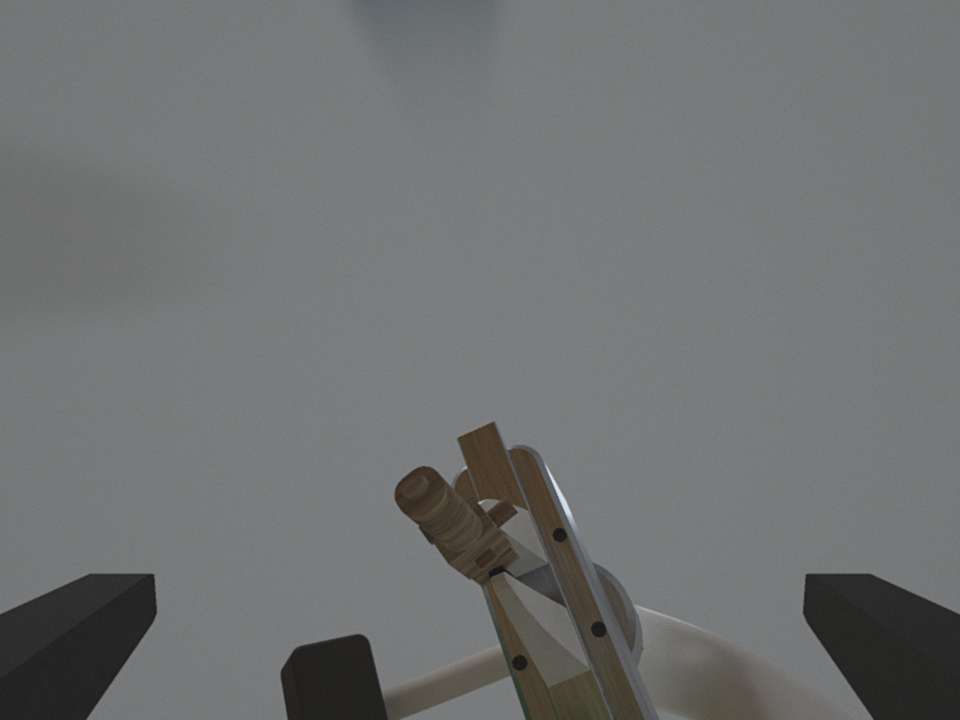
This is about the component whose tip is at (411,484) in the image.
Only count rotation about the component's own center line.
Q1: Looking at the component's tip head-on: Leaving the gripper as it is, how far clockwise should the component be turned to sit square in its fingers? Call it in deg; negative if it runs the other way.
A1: 17.0
